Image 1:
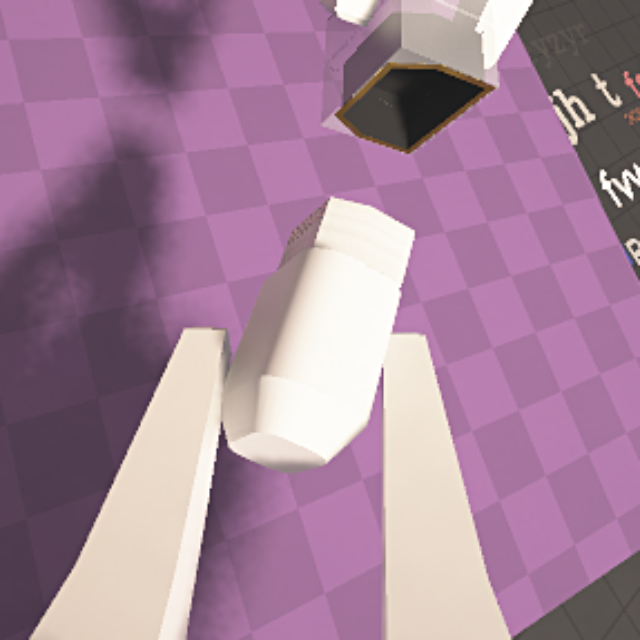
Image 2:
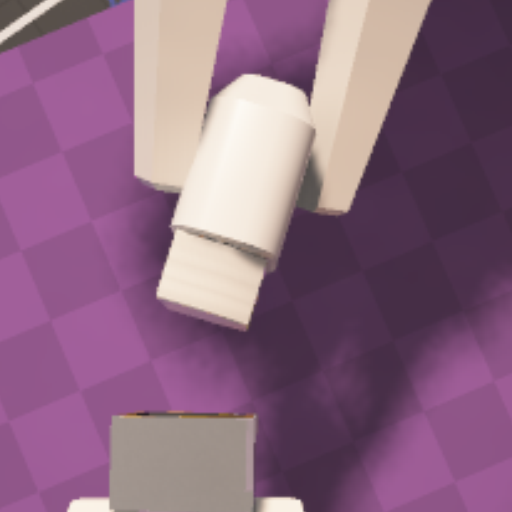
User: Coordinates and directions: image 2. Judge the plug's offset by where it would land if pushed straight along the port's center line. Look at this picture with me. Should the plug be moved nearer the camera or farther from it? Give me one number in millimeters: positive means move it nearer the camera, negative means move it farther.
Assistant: +18 mm
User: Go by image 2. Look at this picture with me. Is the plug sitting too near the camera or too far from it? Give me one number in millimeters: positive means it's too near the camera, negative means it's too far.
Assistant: -18 mm
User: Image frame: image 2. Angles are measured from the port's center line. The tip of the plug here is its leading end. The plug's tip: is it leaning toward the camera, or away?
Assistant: away
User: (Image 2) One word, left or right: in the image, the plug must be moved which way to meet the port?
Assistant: left
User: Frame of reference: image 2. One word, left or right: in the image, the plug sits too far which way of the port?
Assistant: right
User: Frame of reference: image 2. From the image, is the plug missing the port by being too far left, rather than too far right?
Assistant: No
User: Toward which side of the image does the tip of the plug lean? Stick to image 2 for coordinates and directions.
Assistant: Left
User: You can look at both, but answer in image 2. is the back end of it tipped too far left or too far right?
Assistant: right
